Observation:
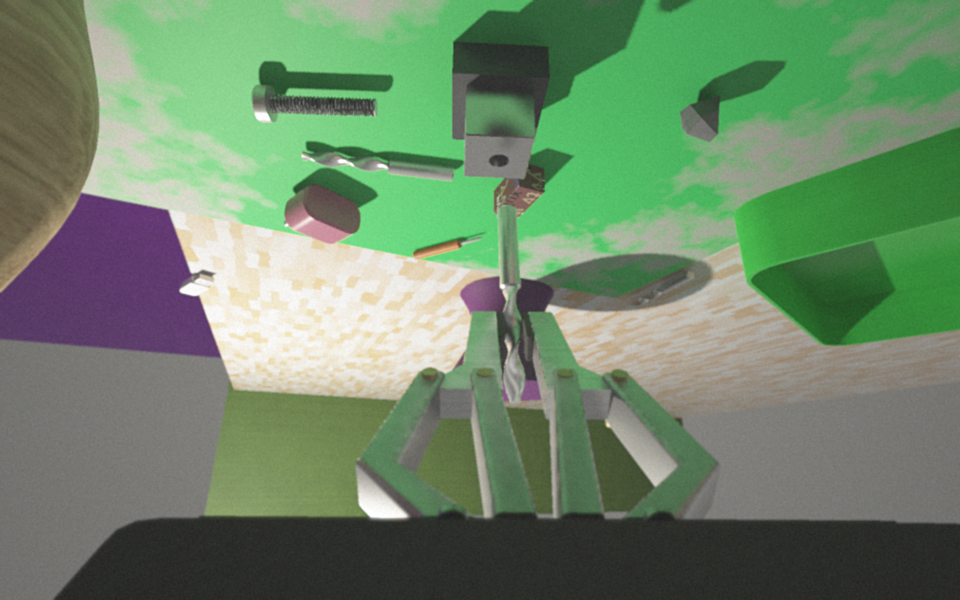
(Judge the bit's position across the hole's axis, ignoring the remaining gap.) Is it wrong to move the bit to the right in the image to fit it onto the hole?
Yes

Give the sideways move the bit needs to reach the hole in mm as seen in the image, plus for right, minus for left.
-3 mm

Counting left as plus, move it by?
3 mm

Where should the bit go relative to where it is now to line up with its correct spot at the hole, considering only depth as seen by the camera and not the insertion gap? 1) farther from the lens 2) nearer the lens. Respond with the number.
2

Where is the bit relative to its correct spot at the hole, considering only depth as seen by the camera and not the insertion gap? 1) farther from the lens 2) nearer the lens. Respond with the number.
1

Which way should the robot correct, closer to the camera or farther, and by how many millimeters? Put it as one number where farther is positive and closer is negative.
-10 mm

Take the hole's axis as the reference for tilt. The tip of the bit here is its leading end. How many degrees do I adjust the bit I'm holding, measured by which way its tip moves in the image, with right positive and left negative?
2°

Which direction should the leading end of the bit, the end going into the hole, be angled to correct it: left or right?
right
